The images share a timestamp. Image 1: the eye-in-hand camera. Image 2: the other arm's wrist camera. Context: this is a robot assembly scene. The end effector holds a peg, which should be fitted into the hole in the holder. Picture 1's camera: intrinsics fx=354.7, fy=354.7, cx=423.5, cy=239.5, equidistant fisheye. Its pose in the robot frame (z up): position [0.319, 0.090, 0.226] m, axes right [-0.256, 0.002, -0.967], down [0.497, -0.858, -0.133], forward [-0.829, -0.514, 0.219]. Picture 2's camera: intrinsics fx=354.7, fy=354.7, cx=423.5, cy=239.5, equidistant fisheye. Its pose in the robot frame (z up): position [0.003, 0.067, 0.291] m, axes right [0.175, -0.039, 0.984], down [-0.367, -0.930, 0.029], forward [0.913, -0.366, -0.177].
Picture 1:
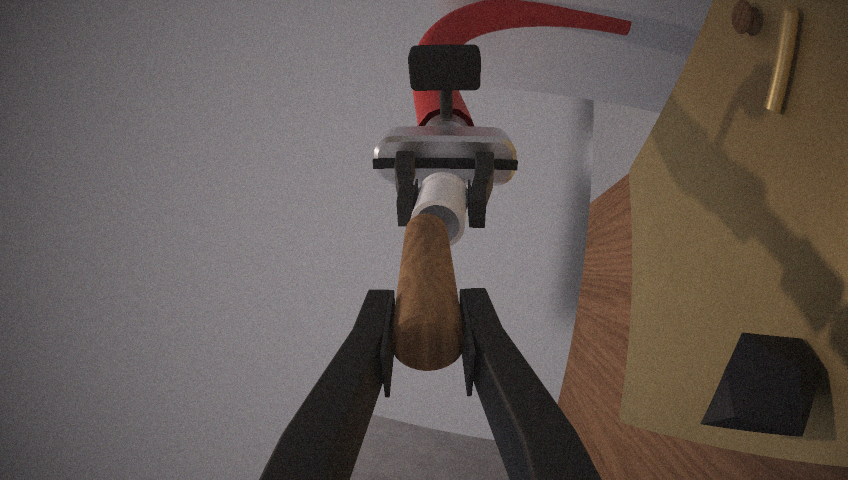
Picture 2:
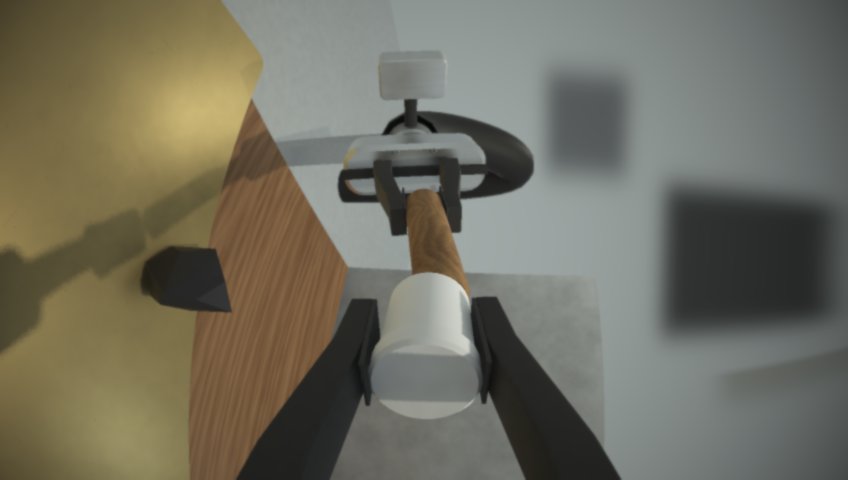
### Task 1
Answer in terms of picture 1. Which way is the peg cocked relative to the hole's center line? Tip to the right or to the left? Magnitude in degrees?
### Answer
left, 5.7°
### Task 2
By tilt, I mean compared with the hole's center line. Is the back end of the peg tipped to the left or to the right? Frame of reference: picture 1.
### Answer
right
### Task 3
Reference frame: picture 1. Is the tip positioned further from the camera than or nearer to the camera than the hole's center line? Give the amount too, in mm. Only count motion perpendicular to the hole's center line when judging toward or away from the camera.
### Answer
further, 2 mm
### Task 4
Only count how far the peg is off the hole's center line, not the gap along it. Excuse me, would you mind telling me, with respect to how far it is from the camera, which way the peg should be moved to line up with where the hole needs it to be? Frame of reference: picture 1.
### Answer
Nearer the camera
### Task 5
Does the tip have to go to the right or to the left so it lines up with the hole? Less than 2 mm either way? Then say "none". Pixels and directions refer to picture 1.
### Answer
right
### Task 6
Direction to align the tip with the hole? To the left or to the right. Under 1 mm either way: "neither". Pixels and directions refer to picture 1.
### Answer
right
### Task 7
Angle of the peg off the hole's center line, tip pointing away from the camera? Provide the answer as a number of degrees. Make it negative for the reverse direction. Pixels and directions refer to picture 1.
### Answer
+9.2
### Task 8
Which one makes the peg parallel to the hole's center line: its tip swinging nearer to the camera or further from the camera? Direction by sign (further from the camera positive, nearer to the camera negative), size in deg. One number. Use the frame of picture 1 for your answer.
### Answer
-9.2
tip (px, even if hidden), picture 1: [426, 232]
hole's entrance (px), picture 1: [437, 225]
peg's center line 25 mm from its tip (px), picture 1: [426, 249]
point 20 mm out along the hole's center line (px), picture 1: [433, 241]
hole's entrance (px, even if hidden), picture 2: [429, 308]
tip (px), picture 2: [442, 297]
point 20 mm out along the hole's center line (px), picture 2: [430, 285]
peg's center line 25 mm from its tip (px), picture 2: [436, 267]
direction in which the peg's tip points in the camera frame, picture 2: [0.09, 0.49, -0.87]
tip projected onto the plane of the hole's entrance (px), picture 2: [442, 308]
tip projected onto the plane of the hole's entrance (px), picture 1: [428, 225]
